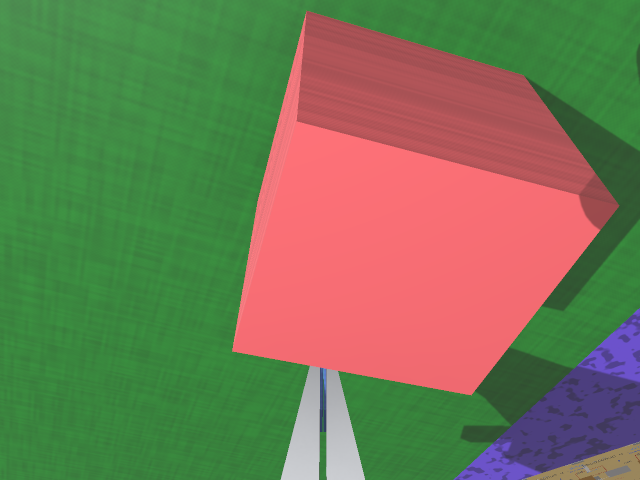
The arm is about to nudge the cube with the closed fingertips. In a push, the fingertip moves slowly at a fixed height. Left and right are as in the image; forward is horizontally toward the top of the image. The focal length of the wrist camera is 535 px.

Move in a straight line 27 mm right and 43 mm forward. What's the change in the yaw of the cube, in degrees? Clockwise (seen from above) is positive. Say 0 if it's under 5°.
-29

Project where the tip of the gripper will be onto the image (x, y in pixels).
[444, 247]

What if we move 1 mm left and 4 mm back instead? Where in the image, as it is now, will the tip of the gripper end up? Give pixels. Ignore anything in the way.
[319, 375]

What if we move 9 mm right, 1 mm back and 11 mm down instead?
[352, 336]

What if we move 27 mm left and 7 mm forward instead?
[223, 349]

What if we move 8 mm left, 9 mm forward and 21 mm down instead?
[298, 289]
